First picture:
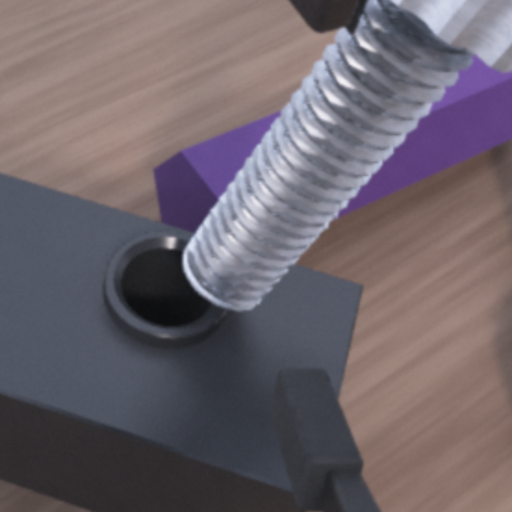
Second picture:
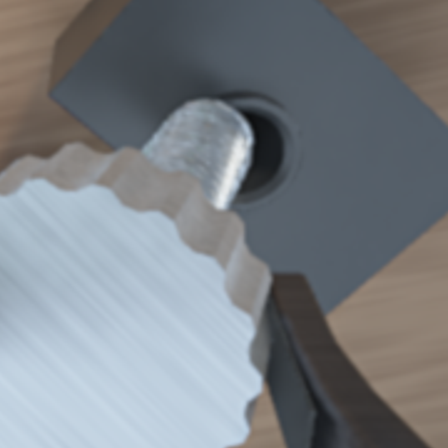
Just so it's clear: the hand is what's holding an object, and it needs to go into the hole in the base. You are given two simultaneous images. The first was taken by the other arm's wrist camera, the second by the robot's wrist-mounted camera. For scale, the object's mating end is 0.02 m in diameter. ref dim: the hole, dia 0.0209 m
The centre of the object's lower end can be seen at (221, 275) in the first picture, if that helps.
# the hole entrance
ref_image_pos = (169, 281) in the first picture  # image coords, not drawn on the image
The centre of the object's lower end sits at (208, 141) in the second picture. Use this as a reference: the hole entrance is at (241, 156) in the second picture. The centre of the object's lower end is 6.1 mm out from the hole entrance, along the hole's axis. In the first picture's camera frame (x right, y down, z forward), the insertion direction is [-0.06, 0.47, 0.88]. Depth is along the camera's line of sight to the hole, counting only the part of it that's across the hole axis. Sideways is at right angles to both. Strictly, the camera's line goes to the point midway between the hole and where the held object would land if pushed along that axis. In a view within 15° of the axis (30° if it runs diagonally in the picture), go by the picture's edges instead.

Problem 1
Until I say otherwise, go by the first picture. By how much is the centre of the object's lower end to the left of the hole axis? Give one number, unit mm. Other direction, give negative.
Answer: -10.4
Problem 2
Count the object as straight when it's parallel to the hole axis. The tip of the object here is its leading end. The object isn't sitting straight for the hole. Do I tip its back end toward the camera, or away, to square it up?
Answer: Toward
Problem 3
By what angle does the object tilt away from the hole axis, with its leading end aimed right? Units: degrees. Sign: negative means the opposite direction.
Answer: -15
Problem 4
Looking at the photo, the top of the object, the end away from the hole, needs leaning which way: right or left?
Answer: left
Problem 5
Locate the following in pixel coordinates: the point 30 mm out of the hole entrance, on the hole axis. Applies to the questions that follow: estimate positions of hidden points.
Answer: (192, 190)
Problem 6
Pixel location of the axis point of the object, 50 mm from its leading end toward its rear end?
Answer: (370, 88)
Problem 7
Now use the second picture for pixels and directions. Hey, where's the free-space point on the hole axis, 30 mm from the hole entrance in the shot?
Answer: (267, 213)
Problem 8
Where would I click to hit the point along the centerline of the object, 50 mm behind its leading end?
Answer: (146, 238)
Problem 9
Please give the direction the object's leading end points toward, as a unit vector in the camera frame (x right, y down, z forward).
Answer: [0.35, -0.38, 0.86]
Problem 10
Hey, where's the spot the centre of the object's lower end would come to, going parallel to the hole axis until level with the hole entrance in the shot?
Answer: (204, 132)
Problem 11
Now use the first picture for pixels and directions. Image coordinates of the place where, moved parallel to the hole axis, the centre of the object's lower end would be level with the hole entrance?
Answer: (216, 291)
